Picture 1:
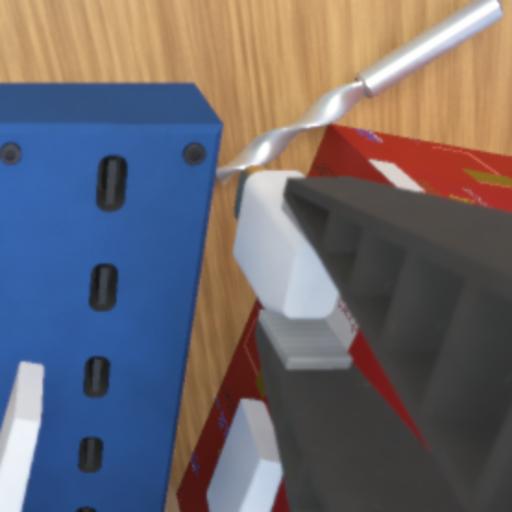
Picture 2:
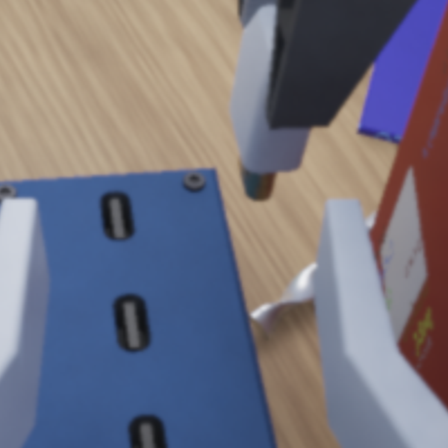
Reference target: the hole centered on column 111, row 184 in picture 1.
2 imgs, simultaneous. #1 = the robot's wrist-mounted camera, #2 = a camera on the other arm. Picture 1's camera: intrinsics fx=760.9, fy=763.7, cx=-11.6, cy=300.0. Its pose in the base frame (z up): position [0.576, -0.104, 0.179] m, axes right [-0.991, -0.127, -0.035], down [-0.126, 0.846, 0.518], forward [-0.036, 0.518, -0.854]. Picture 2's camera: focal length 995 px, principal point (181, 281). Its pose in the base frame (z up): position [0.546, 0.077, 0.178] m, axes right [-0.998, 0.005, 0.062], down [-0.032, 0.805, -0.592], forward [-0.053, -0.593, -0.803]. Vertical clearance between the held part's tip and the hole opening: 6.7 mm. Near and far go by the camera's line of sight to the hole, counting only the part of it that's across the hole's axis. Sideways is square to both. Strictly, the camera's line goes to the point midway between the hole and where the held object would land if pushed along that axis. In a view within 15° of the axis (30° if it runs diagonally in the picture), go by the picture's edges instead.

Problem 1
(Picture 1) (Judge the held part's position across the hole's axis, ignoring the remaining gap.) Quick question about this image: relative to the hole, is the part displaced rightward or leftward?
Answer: It's displaced rightward.
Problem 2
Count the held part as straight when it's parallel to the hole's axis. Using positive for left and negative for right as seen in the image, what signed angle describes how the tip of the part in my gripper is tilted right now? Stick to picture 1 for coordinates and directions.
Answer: 2°
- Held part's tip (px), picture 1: (249, 192)
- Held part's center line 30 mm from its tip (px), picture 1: (304, 266)
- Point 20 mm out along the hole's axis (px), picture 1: (122, 226)
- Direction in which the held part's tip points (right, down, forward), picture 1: [0.00, -0.52, 0.86]
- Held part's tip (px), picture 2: (254, 178)
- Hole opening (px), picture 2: (117, 215)
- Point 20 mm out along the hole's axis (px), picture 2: (118, 141)
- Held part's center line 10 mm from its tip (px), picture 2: (263, 141)
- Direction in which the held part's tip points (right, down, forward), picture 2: [-0.10, 0.59, 0.80]
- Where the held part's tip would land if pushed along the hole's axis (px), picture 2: (250, 202)
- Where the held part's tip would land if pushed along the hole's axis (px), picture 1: (241, 179)
